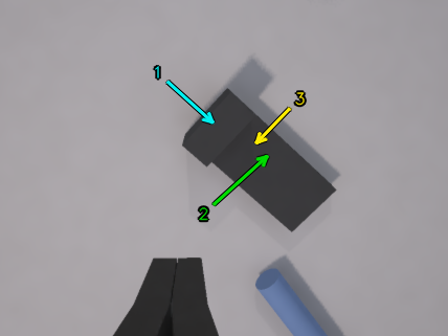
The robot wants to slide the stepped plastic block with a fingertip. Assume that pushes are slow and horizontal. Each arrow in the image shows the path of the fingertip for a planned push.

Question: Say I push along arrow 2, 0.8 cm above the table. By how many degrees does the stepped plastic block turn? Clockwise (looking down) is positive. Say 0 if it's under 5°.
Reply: -37
